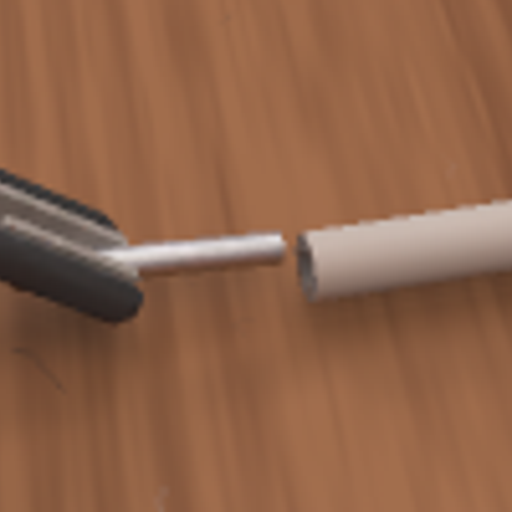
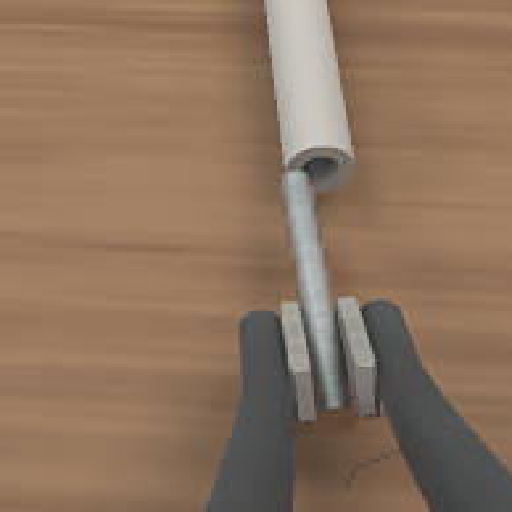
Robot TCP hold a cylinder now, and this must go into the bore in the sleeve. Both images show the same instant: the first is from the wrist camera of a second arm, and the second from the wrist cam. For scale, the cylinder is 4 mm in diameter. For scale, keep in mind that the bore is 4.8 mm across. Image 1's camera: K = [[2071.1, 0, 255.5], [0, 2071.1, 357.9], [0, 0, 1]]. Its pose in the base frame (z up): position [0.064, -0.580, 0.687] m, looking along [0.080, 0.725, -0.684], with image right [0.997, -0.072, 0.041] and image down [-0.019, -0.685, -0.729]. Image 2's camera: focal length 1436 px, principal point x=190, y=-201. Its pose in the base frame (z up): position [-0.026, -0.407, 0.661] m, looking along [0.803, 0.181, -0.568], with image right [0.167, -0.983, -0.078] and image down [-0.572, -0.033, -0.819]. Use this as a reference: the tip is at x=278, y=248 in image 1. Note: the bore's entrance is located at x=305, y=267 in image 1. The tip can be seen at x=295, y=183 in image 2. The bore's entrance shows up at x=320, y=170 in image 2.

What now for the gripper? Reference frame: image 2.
Tilt the cylinder's rear end 5° away from the camera, pivoting on its tip. Move the cylinder 3.2 mm right and 1.1 mm away from the camera. Then guide it straight in.
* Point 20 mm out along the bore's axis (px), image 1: x=144, y=293
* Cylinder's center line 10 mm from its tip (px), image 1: x=200, y=255
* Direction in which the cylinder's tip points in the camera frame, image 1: [0.94, -0.11, 0.31]
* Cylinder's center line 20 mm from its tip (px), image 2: x=318, y=317
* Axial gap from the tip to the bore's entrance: 2.5 mm
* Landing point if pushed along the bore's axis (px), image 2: x=293, y=167
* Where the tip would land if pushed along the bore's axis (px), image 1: x=298, y=245
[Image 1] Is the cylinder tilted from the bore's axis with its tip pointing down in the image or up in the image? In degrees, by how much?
Down, 3°
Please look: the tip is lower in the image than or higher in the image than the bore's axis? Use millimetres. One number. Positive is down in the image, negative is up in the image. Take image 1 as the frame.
-2.9
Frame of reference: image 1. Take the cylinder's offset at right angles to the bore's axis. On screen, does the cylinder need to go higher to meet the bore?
No
